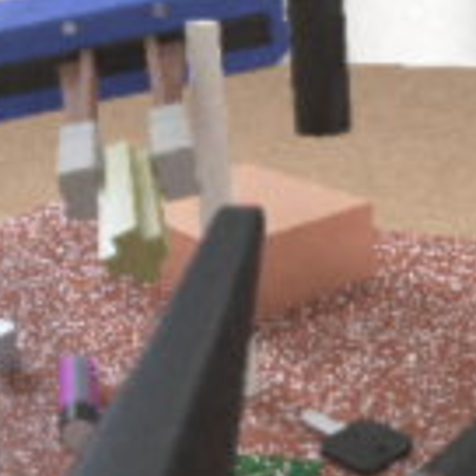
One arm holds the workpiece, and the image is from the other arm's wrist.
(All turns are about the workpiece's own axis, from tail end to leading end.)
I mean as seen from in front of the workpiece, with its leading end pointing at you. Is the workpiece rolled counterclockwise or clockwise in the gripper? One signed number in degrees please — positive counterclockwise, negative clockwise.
12
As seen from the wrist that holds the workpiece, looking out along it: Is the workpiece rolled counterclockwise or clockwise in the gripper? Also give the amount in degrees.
12° clockwise
